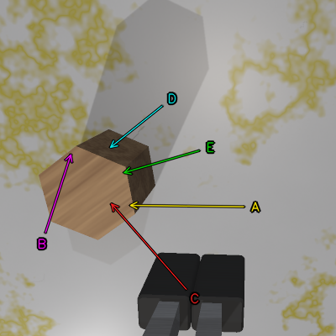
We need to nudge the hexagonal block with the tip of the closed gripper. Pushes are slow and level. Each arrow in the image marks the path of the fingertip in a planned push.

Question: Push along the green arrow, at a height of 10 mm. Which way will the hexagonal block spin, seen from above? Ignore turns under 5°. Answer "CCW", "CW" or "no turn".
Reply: no turn
